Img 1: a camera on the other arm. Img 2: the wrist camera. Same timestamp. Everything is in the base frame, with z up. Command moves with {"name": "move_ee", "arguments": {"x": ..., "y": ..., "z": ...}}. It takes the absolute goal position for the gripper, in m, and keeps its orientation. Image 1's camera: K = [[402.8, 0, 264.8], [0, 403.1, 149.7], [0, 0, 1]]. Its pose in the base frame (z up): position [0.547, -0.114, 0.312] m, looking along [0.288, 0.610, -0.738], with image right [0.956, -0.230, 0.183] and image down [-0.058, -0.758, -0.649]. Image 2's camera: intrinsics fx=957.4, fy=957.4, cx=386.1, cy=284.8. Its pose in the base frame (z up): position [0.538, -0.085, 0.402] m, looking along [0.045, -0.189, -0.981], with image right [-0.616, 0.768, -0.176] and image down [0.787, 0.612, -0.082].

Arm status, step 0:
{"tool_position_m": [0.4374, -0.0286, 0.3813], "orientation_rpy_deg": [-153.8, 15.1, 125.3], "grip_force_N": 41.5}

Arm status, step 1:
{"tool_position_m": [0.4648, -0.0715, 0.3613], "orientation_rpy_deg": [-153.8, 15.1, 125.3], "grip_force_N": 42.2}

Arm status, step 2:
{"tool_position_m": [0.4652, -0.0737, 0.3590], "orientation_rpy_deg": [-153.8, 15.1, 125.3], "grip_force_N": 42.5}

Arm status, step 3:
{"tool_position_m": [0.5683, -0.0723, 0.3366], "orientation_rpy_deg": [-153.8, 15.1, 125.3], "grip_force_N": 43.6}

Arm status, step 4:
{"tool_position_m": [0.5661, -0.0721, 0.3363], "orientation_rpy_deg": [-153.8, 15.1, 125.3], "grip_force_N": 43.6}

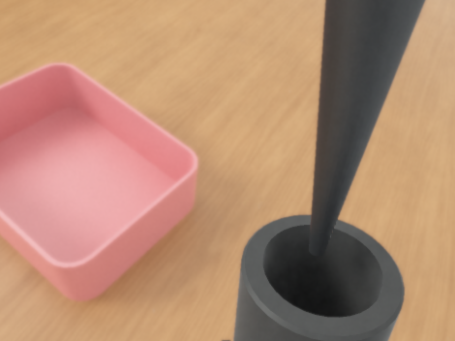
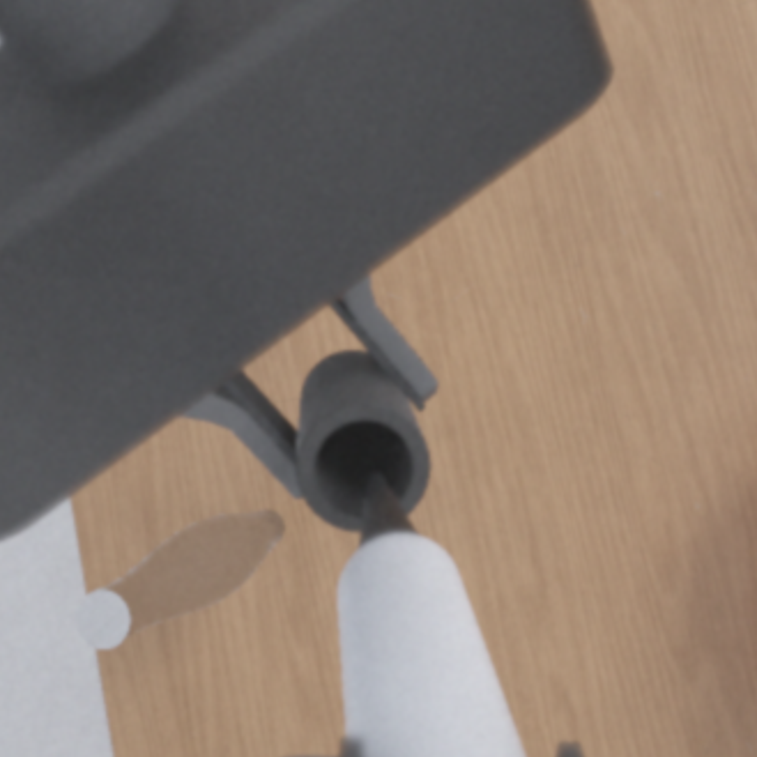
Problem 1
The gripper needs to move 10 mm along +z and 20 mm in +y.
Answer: {"name": "move_ee", "arguments": {"x": 0.5661, "y": -0.0521, "z": 0.3463}}
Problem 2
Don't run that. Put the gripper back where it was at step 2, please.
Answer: {"name": "move_ee", "arguments": {"x": 0.4652, "y": -0.0737, "z": 0.3590}}
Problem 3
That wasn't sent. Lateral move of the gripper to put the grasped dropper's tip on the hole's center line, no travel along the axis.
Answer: {"name": "move_ee", "arguments": {"x": 0.5661, "y": -0.0740, "z": 0.3369}}
